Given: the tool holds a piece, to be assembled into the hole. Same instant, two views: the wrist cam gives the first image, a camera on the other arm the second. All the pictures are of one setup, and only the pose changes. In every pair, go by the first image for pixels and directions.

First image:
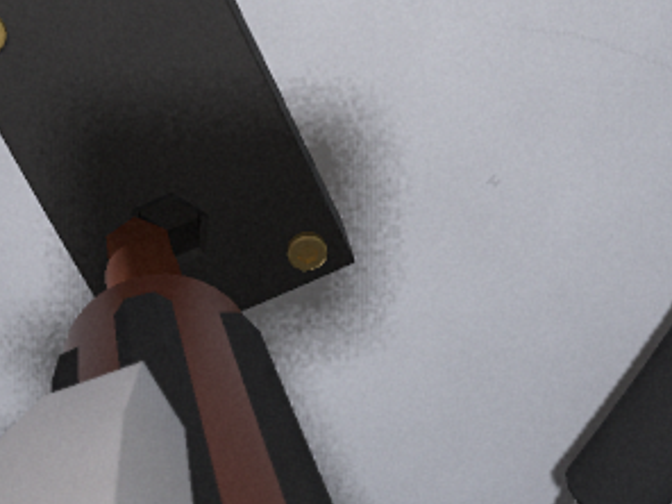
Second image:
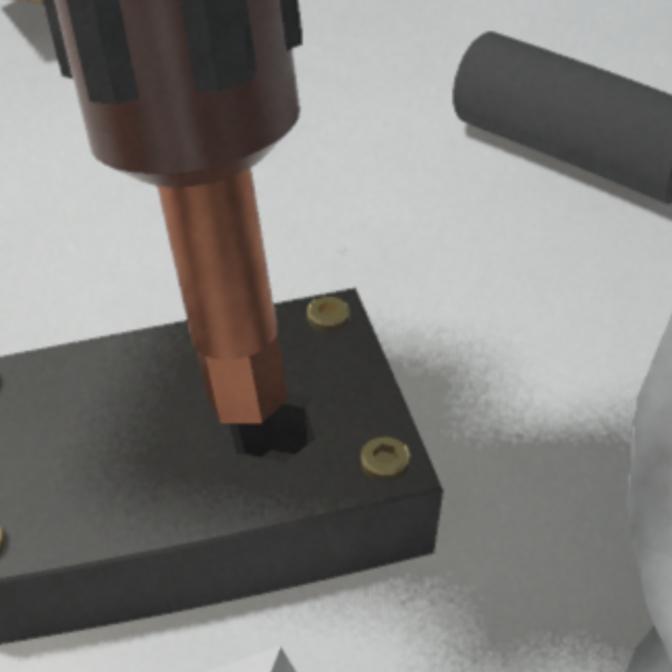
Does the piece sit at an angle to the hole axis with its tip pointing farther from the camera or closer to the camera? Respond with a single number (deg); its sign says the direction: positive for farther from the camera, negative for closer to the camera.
7
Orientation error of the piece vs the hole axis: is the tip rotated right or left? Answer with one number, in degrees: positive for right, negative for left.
-6
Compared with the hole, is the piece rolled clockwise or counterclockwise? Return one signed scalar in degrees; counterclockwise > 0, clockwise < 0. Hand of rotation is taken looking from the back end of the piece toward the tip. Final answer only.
9

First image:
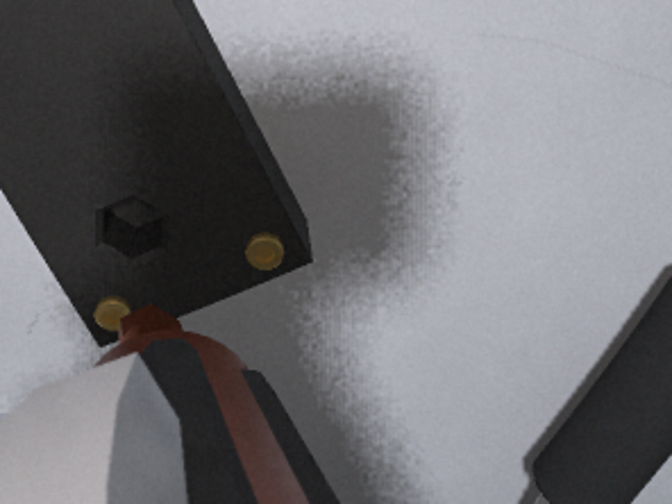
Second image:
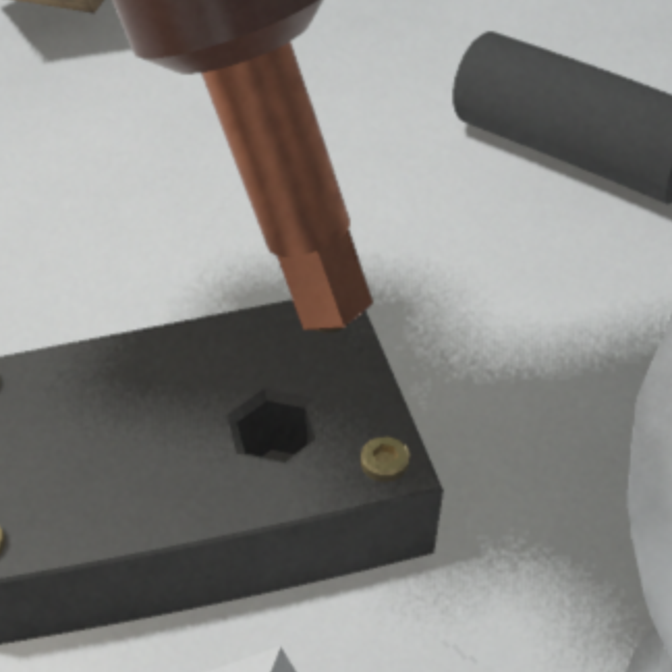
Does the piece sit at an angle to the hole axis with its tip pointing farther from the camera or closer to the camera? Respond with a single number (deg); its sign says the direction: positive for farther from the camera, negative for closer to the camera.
19
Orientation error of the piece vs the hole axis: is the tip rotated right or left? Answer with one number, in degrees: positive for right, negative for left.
-5
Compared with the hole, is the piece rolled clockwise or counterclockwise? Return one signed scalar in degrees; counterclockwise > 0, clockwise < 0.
-1
